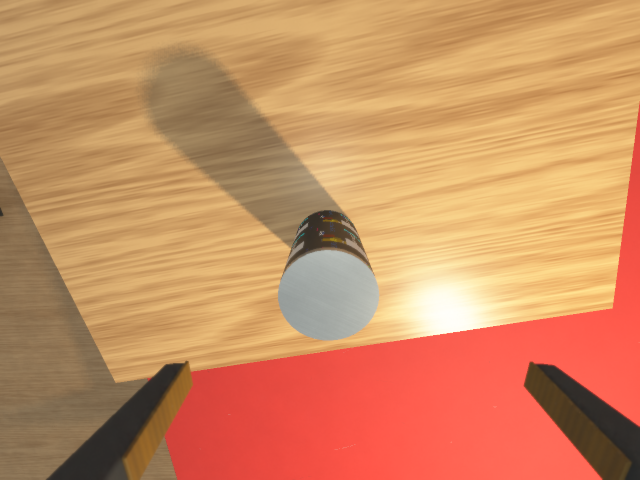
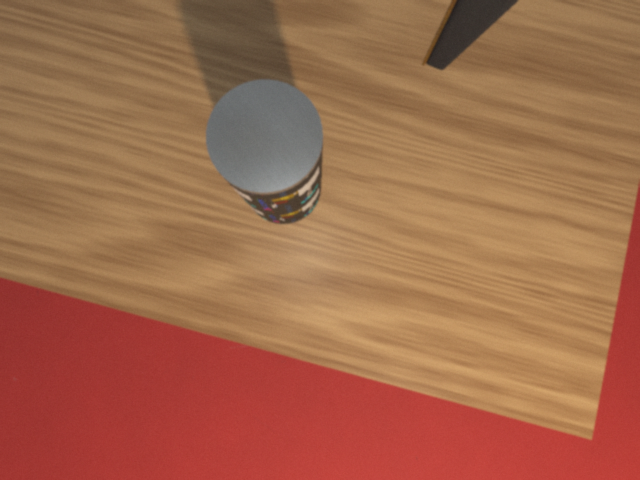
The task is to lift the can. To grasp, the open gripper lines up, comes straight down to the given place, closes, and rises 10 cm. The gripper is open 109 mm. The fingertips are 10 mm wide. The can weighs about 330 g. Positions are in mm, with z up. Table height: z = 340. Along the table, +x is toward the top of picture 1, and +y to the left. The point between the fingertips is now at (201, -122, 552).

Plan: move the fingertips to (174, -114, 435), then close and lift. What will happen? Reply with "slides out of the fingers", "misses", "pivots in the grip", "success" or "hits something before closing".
success
